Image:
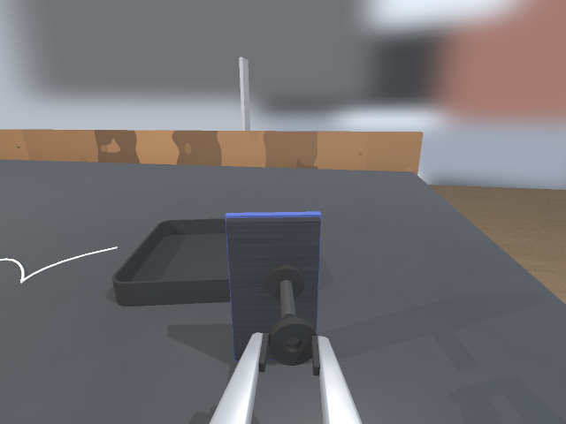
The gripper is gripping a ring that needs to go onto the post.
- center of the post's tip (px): (289, 319)
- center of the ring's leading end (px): (292, 337)
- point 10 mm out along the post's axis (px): (290, 334)
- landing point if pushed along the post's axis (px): (290, 320)
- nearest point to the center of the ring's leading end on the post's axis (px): (290, 337)

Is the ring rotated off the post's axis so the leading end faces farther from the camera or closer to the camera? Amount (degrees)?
2° farther

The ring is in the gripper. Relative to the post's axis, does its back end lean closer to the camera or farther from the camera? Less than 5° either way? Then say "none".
none

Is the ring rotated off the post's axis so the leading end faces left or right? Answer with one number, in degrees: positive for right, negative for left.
-5

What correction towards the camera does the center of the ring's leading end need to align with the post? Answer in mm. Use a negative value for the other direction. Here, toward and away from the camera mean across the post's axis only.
0
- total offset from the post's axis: 1 mm
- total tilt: 5°
